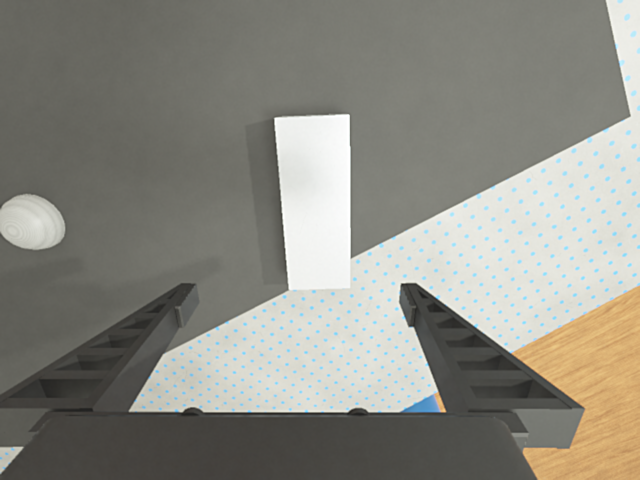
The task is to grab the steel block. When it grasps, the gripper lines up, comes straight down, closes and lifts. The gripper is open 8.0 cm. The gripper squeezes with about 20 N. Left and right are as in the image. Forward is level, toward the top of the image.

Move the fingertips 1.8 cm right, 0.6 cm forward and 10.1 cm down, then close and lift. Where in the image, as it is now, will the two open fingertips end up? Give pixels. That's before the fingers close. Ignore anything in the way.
[275, 206] and [394, 205]

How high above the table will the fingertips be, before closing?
1.3 cm

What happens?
It's held firmly, and lifts cleanly.
